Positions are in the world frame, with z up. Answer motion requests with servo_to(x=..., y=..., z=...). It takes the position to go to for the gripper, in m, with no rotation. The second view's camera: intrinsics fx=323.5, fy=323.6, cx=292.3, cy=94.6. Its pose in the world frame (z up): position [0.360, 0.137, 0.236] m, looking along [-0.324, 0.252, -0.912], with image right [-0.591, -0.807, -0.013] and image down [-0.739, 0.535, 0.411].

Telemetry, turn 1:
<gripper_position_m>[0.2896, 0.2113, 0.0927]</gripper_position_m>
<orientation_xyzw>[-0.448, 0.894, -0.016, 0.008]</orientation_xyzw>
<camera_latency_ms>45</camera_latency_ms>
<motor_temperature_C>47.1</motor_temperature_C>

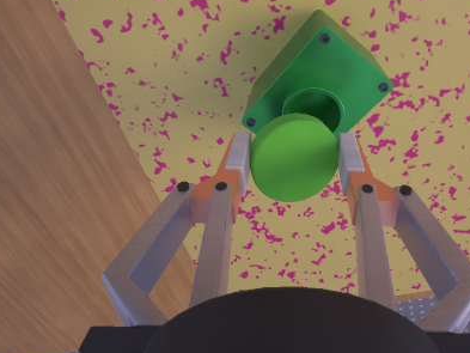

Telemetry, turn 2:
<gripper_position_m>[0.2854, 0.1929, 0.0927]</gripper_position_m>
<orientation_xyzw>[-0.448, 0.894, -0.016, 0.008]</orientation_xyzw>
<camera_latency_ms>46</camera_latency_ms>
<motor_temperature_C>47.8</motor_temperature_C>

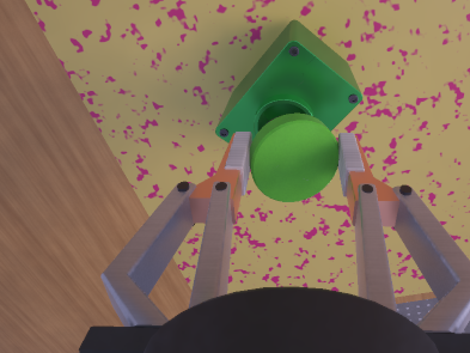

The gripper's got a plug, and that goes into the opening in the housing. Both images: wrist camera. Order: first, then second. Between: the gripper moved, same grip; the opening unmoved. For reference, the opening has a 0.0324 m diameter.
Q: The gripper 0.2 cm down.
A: servo_to(x=0.2854, y=0.1929, z=0.0907)
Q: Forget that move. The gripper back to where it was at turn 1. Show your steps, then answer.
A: Now at [0.2854, 0.1929, 0.0927]
Move by [0.0042, 0.0184, 0.0000]
x: 0.2854 + 0.0042 = 0.2896
y: 0.1929 + 0.0184 = 0.2113
z: 0.0927 + 0.0000 = 0.0927
=> servo_to(x=0.2896, y=0.2113, z=0.0927)
